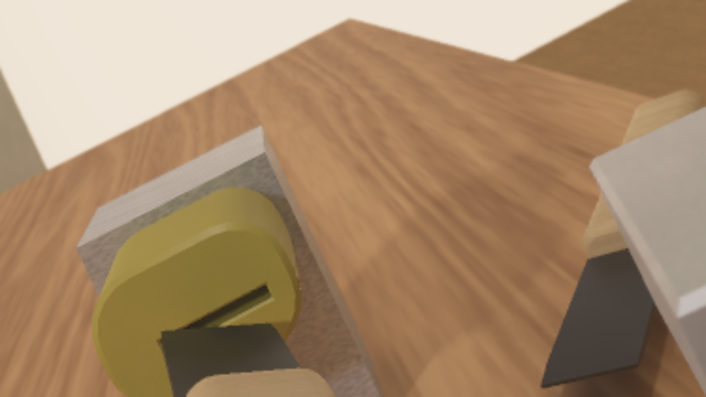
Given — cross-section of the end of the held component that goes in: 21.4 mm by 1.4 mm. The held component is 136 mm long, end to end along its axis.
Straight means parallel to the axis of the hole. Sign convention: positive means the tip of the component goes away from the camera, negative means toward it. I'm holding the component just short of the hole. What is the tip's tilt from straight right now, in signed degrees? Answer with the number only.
4.4
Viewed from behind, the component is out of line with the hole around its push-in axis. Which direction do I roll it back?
Counterclockwise
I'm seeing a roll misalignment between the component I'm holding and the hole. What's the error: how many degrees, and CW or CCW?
26.1° CW
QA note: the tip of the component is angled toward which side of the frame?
Left
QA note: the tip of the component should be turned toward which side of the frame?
Right
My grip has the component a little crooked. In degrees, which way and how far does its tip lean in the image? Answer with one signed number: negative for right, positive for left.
7.5°
